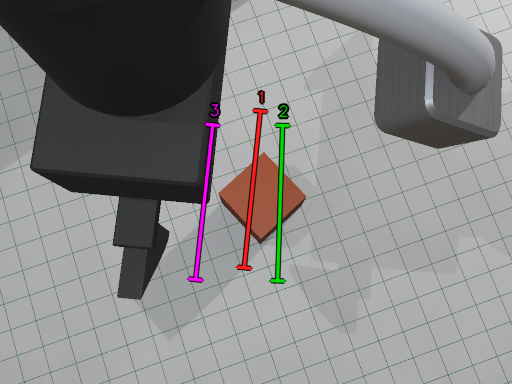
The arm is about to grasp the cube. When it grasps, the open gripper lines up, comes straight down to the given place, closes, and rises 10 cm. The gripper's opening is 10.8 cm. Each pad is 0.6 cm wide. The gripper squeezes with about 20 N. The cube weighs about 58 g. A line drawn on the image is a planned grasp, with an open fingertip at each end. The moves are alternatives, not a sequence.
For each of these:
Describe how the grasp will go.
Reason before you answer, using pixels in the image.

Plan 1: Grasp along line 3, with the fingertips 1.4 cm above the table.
Open fingertips: (195, 279) and (212, 124)
Way in: clear.
Between the pads: nothing. They close 0.8 cm to the side of it.
Answer: The fingers miss it, and close on air.

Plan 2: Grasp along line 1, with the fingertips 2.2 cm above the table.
Open fingertips: (244, 267) and (260, 111)
Way in: clear.
The fingers overlap it by 1.8 cm from their tips.
They meet a corner or a slope.
That's too steep for friction to hold.
Answer: It slips out as the fingers close.
